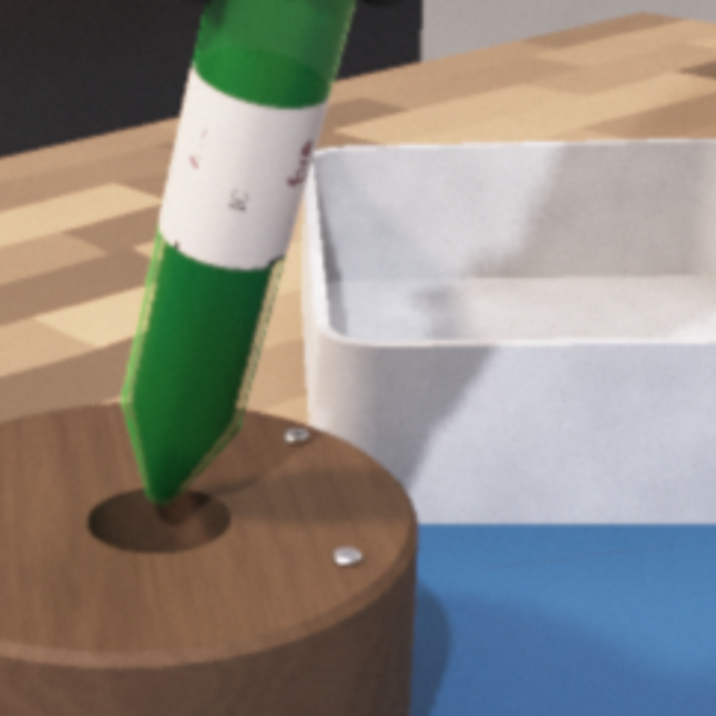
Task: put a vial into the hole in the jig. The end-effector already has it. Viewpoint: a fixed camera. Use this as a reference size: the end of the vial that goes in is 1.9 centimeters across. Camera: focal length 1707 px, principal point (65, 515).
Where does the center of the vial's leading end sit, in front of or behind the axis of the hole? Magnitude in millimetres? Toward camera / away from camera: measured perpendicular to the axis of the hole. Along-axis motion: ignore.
Behind, 6 mm
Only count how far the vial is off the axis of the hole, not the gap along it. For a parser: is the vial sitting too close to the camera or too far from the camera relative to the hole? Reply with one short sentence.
It is too far from the camera.
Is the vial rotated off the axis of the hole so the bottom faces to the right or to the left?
Left
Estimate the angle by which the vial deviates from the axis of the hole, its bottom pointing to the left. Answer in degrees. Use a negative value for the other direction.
12
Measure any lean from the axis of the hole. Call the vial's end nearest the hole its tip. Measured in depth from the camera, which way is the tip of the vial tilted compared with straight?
Away from the camera
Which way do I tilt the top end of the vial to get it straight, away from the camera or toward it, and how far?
Away from the camera, 11 degrees
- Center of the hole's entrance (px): (158, 519)
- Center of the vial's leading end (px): (161, 496)
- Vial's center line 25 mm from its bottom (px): (192, 367)
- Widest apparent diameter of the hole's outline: 145 px
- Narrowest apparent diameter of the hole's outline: 66 px
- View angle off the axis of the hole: 63°
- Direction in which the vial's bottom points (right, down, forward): [-0.15, 0.78, 0.61]
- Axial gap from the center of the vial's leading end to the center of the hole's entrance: 1 mm
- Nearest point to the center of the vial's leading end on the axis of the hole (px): (158, 514)
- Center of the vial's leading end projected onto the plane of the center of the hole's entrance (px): (161, 500)
